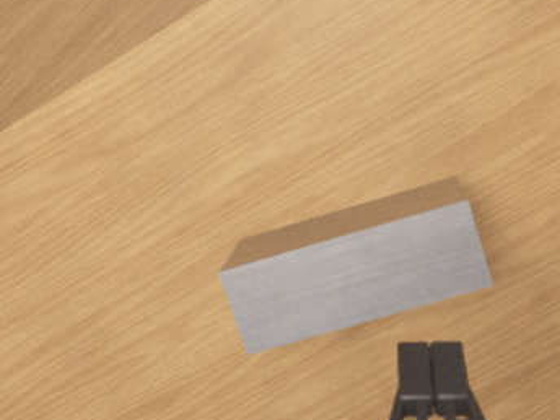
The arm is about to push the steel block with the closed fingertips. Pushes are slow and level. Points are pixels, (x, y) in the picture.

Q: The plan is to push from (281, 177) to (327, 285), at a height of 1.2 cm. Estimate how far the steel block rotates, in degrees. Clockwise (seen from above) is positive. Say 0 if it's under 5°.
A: -37
